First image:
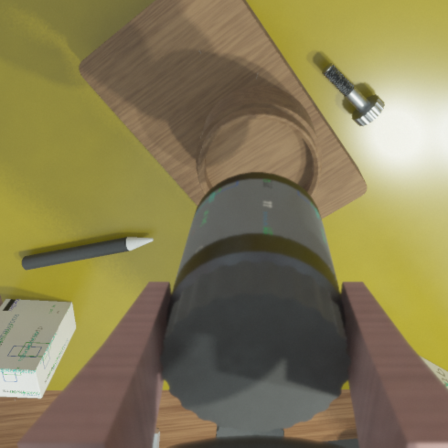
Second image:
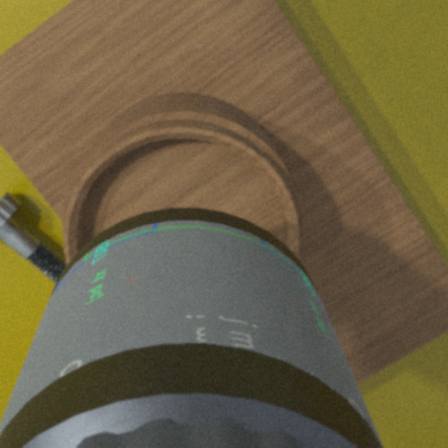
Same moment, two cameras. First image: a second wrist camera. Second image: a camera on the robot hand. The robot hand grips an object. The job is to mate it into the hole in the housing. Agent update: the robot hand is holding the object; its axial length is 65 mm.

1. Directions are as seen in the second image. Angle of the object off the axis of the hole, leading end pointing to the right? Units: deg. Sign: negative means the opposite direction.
-1

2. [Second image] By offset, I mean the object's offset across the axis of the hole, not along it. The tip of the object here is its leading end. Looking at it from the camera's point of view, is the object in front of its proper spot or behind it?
front

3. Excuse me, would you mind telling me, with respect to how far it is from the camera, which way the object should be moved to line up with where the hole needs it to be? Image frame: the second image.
Farther from the camera

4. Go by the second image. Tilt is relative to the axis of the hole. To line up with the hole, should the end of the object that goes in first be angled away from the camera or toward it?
away
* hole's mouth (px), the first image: (259, 173)
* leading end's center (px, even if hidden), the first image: (257, 228)
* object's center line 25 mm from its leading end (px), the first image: (256, 268)
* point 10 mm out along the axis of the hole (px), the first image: (259, 182)
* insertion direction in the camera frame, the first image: [0.00, -0.44, 0.90]
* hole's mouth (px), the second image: (181, 243)
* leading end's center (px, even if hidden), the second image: (184, 331)
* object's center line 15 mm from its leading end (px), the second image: (185, 382)
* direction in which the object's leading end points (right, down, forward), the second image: [-0.01, -0.31, 0.95]
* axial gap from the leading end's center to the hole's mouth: 45 mm
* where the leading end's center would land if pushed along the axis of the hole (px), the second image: (185, 238)
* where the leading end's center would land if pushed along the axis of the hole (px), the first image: (257, 175)
